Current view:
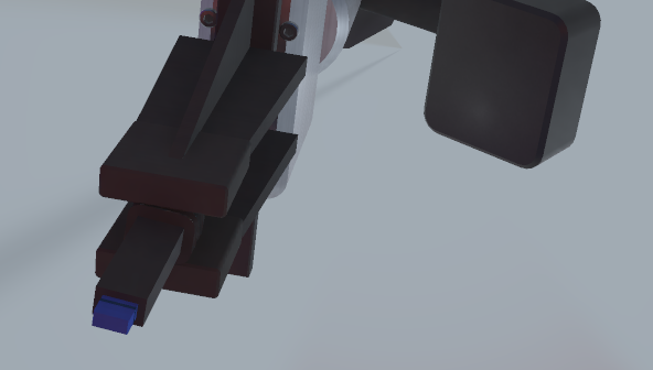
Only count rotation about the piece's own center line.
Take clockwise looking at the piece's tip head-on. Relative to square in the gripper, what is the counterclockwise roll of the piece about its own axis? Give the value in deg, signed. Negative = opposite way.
-5.1

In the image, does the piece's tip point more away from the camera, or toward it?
toward

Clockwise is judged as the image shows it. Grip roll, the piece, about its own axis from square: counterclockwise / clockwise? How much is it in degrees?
5.1° clockwise

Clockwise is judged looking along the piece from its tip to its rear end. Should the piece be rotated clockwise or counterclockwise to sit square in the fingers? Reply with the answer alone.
counterclockwise
